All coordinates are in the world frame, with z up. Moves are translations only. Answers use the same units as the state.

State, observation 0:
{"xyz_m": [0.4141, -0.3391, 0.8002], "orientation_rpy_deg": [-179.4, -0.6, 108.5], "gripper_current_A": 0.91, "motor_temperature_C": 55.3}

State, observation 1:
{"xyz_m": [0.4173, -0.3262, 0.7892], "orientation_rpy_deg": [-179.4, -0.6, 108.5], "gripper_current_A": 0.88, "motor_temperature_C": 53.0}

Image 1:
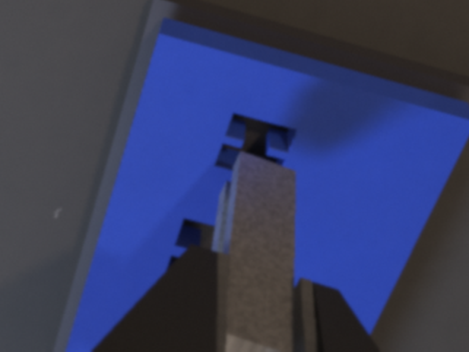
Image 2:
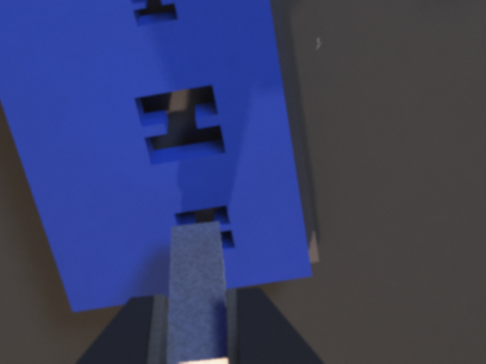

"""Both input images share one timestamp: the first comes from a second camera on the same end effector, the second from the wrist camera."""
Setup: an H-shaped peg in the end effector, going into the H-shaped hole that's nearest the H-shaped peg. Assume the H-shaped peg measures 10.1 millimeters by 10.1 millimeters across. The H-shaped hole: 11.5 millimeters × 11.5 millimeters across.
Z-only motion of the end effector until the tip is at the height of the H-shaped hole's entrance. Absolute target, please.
[0.4173, -0.3262, 0.7823]
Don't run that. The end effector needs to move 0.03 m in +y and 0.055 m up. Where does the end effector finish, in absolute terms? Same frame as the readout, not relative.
[0.4173, -0.2962, 0.8442]
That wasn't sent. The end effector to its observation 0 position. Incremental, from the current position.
[-0.0032, -0.0129, 0.0110]
